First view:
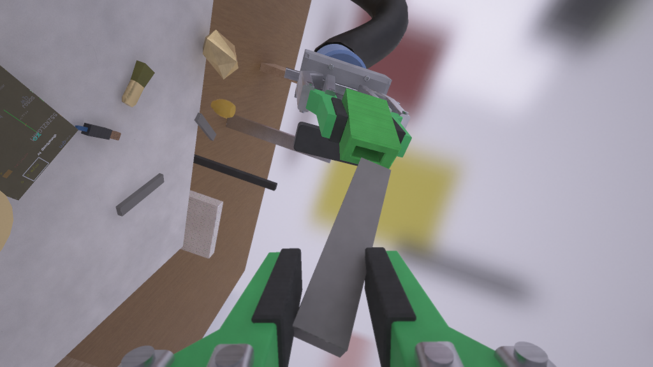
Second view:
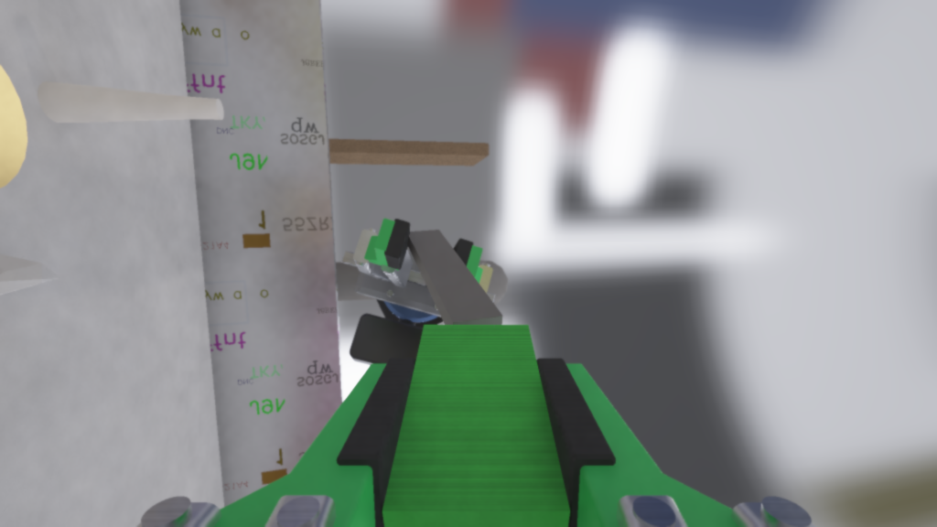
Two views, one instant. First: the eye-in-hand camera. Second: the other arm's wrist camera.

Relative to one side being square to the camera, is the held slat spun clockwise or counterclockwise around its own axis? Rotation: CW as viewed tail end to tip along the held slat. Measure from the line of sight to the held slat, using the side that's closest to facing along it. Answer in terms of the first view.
Clockwise
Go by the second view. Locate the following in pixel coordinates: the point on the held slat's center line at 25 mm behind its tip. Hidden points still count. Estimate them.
(455,291)
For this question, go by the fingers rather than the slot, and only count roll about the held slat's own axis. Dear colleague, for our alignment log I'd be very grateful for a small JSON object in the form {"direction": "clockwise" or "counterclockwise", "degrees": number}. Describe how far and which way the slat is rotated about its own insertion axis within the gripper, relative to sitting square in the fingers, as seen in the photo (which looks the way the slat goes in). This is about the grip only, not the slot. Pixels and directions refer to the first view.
{"direction": "clockwise", "degrees": 17}
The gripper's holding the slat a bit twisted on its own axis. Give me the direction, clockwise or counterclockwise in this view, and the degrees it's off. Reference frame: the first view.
Clockwise, 17°
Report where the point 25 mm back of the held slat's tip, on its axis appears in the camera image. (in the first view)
(363,201)
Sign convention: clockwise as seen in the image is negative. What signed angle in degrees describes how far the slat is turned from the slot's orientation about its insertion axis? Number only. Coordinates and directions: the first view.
2
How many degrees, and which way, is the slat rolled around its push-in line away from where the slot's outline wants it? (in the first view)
2° counterclockwise.
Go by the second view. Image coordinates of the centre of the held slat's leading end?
(478,328)
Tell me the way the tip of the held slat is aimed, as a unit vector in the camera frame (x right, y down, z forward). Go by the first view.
[0.29, -0.60, 0.74]
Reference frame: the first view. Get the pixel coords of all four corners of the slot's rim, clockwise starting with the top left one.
(356,146), (384,154), (379,163), (351,156)
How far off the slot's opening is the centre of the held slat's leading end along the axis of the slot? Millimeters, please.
10.2 mm
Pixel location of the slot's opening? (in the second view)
(471,347)
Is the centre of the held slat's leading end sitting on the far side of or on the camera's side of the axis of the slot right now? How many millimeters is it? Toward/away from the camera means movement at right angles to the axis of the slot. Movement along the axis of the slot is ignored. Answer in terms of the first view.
0.5 mm to the far side
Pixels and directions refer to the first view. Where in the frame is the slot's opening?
(368,155)
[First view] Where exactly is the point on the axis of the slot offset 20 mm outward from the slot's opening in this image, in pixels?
(372,181)
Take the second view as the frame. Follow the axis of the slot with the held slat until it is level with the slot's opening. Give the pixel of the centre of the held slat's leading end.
(478,348)
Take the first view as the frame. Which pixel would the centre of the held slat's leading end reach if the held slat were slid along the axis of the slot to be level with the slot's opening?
(371,155)
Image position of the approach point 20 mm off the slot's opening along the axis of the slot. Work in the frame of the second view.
(472,310)
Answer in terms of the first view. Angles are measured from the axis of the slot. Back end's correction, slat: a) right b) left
a
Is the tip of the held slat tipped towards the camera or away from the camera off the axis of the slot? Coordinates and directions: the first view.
Away
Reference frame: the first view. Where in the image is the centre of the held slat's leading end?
(373,168)
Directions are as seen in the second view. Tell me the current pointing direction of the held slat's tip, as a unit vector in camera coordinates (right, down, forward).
[0.31, 0.39, -0.87]
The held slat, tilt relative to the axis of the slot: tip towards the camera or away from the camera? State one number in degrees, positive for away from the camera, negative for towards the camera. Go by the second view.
1
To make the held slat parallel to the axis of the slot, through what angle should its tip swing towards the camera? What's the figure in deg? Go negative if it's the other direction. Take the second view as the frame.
1
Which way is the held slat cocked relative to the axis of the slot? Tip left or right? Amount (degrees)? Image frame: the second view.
18° right
